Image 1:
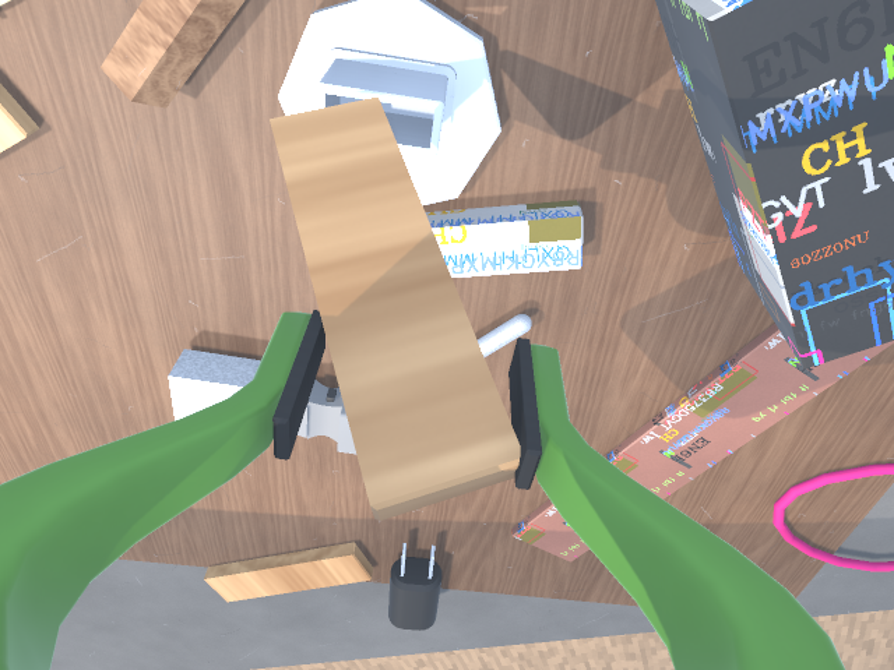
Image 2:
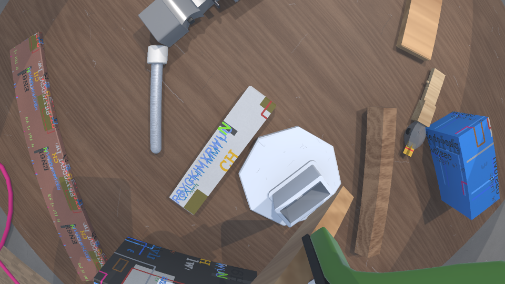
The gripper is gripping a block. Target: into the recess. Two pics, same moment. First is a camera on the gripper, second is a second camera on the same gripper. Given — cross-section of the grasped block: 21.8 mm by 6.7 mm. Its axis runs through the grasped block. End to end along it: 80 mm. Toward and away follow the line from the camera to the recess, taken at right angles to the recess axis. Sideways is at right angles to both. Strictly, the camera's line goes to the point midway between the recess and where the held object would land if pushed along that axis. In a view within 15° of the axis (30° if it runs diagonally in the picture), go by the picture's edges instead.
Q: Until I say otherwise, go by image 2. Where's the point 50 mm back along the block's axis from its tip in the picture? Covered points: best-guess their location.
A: [284, 272]
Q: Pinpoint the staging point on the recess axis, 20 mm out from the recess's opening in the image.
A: [313, 221]
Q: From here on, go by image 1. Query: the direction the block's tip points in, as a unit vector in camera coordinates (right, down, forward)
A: [-0.31, -0.81, 0.49]
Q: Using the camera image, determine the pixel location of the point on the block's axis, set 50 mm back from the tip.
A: [392, 317]
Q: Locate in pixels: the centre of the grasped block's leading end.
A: [326, 119]
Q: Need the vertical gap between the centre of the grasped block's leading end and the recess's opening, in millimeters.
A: 12.2 mm
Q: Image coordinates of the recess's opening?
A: [378, 121]
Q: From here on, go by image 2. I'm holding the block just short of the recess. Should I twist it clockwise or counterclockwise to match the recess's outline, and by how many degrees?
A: Clockwise, 11 degrees.
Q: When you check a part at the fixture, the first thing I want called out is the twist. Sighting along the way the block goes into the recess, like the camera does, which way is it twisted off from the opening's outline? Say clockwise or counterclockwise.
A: counterclockwise
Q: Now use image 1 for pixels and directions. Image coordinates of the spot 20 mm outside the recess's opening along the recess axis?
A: [365, 157]
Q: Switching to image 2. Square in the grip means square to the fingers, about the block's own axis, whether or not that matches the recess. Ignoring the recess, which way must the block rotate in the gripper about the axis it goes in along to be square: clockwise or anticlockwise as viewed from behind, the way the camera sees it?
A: clockwise
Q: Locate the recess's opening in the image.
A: [305, 202]
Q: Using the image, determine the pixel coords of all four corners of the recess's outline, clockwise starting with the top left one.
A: [279, 211], [320, 180], [330, 194], [290, 223]
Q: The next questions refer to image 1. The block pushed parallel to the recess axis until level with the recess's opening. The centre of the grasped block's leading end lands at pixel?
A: [337, 100]
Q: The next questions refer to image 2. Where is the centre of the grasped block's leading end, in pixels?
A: [331, 206]
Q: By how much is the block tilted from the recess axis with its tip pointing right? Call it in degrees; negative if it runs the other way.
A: 26
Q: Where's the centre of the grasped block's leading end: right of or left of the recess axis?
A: Right
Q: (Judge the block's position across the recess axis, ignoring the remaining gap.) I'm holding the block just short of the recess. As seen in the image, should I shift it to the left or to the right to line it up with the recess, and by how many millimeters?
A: To the left, 9.7 mm
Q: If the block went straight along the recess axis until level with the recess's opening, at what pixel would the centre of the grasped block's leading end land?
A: [324, 196]
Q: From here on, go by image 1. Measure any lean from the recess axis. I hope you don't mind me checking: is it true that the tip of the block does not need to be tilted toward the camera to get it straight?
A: Yes
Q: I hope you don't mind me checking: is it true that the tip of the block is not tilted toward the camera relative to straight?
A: No
